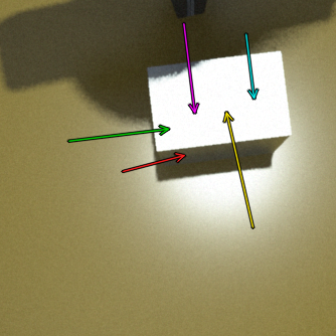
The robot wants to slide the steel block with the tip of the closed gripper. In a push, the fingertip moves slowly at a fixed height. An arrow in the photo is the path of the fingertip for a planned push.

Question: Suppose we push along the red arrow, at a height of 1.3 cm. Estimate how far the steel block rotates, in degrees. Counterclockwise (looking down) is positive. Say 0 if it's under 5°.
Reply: 11
